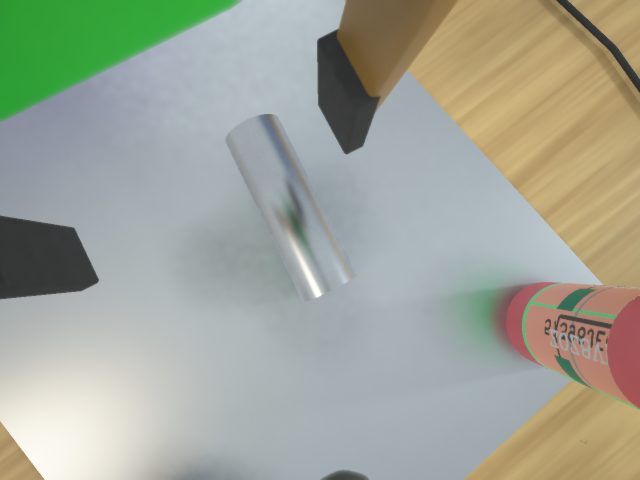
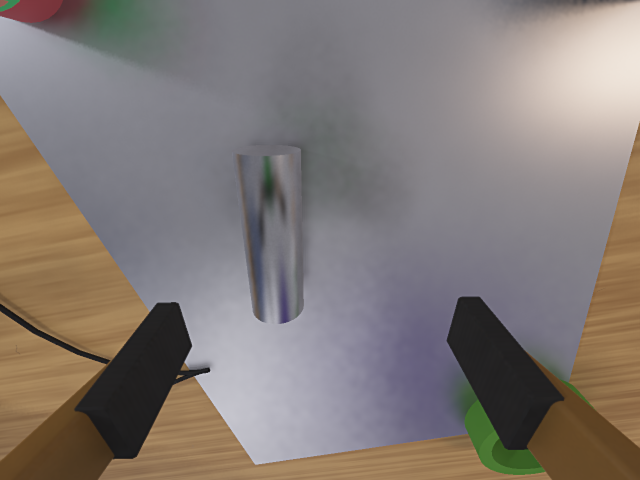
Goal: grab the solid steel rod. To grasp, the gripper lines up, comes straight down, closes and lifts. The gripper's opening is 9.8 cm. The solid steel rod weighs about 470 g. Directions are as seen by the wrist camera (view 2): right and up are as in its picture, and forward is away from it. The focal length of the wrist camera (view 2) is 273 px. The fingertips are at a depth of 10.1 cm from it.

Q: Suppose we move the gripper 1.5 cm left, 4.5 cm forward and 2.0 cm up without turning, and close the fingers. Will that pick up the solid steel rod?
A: Yes

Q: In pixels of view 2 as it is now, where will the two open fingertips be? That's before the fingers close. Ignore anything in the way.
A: [199, 261] and [383, 257]

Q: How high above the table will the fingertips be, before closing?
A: 1.4 cm
